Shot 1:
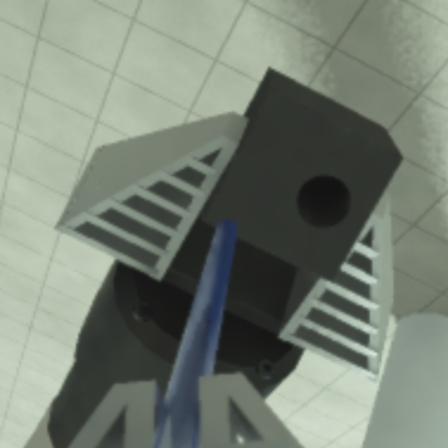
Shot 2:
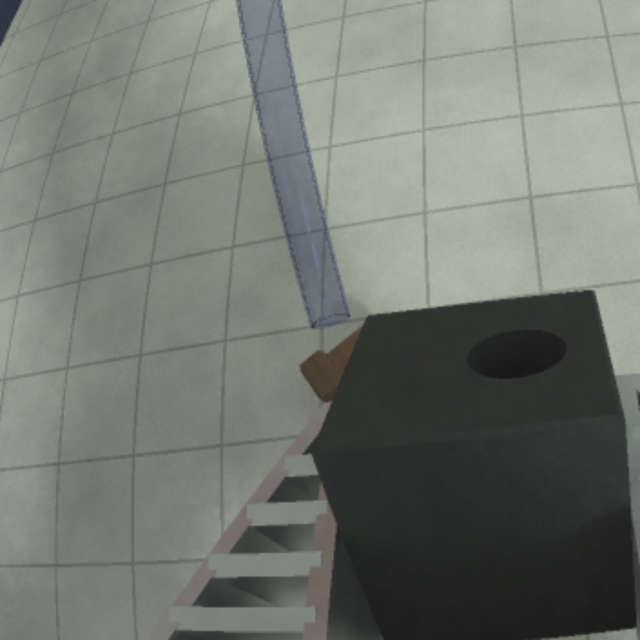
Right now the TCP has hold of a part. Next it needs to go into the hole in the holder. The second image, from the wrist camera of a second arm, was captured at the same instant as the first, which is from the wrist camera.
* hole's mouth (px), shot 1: x=323, y=201
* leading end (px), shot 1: x=227, y=229
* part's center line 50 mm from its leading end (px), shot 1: x=213, y=284
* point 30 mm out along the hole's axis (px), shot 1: x=334, y=247
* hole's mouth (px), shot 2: x=516, y=352
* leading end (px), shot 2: x=330, y=321
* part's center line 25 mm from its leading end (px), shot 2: x=271, y=70
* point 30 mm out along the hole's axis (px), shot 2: x=484, y=95
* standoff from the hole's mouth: 11.8 mm
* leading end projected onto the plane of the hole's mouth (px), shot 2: x=357, y=421
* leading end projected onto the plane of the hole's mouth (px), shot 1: x=228, y=212

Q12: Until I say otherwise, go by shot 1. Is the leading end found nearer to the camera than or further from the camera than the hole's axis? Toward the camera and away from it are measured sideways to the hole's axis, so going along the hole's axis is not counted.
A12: further

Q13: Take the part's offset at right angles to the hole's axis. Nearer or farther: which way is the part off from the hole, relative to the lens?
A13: Farther

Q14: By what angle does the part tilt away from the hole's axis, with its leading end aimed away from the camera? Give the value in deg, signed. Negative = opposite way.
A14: +8

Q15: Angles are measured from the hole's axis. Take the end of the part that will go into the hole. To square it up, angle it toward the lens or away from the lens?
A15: Toward the lens

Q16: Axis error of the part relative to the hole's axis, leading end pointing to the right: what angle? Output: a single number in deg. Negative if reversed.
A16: 0
